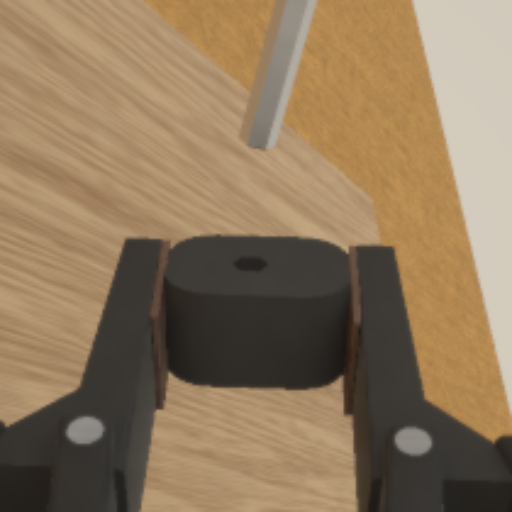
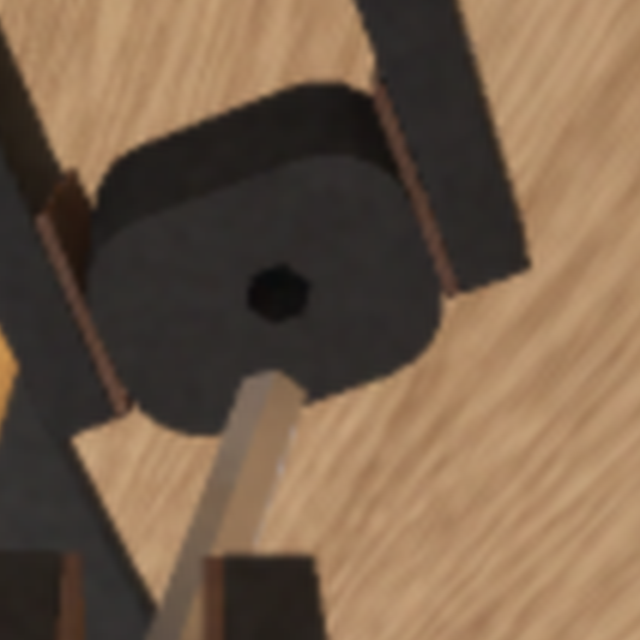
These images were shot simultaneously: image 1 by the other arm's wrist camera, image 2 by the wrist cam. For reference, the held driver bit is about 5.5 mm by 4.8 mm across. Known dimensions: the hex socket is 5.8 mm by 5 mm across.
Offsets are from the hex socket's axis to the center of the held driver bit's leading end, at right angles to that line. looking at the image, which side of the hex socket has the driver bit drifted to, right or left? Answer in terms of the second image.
left

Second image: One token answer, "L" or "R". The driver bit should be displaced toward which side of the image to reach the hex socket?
R

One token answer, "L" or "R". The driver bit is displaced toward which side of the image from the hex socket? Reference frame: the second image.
L

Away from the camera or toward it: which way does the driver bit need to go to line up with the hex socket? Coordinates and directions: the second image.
away

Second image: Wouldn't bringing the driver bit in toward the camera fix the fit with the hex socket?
No

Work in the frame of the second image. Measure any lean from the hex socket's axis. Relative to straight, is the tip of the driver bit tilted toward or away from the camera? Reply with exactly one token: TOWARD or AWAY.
TOWARD

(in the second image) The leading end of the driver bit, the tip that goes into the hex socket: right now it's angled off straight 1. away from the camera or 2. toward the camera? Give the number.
2

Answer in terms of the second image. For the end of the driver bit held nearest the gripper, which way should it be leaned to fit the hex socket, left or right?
right
